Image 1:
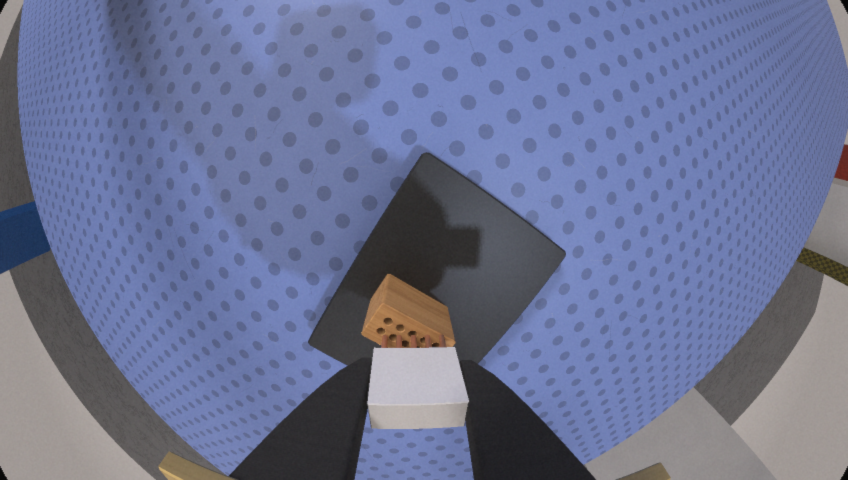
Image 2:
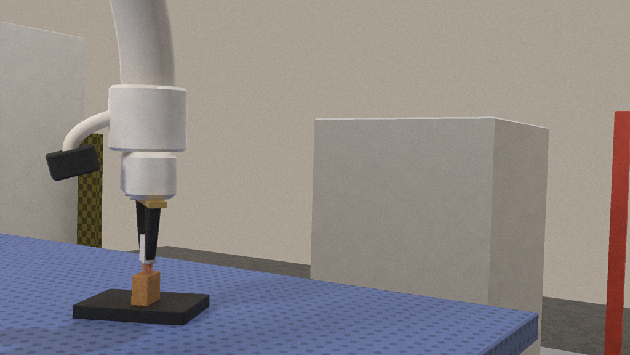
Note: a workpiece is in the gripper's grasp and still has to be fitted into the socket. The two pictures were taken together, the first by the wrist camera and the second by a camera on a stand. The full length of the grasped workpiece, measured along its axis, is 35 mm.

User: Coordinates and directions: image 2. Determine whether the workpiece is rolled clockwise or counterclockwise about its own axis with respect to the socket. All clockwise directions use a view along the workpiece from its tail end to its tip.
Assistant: Counterclockwise
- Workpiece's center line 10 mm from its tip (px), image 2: [147, 262]
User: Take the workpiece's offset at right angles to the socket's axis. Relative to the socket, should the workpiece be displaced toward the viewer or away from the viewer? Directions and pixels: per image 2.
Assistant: Toward the viewer
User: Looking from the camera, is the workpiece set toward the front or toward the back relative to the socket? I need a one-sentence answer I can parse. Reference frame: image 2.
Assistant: It is set toward the back.
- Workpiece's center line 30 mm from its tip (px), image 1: [417, 403]
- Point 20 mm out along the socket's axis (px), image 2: [146, 252]
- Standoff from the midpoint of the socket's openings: 0.6 mm
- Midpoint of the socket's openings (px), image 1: [408, 339]
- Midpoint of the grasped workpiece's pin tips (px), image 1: [413, 342]
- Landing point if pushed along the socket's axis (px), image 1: [413, 341]
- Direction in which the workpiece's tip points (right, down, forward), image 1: [-0.07, -0.29, 0.95]
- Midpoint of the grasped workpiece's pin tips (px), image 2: [147, 272]
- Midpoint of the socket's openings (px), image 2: [146, 273]
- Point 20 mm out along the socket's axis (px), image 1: [408, 375]
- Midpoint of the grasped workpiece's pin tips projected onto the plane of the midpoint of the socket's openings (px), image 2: [147, 273]
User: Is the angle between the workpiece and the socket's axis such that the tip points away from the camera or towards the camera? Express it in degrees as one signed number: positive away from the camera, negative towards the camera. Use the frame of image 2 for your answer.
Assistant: -2
